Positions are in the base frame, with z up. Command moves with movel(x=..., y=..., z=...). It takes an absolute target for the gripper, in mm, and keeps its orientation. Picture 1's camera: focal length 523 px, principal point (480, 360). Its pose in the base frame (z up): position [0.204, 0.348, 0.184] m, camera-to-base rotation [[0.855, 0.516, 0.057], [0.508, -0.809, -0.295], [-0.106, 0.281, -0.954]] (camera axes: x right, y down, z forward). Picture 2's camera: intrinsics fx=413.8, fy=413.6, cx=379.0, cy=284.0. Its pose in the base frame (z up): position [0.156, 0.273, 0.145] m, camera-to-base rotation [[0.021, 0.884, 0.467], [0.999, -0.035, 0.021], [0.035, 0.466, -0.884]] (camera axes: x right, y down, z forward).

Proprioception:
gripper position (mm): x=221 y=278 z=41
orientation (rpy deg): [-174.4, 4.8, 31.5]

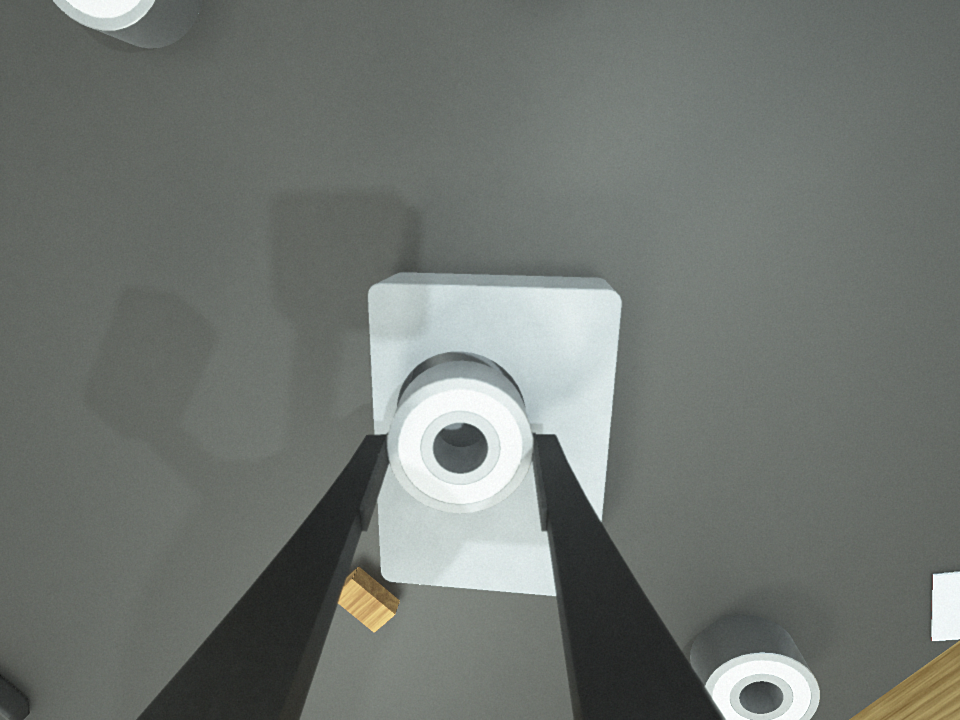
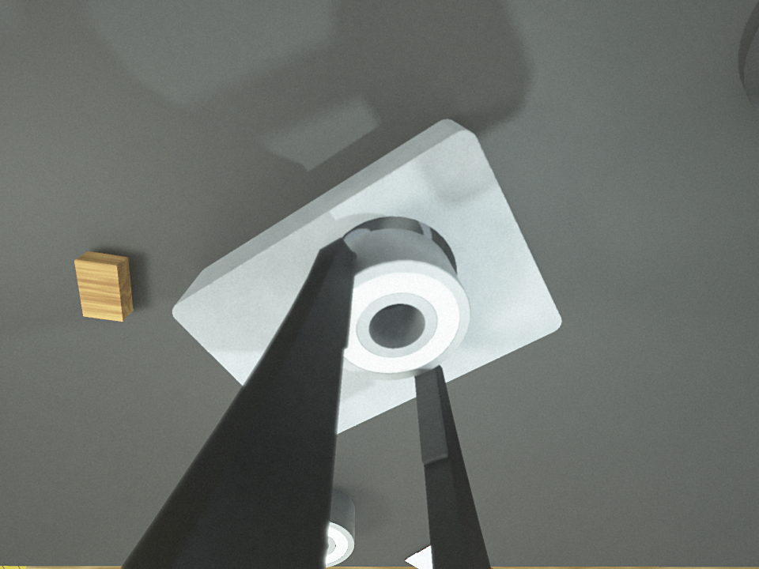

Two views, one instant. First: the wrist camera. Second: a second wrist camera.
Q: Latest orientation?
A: [-174.4, 4.8, 31.5]

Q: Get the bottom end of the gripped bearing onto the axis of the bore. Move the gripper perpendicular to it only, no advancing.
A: movel(x=219, y=279, z=41)

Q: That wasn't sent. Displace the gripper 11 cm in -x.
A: movel(x=111, y=278, z=41)
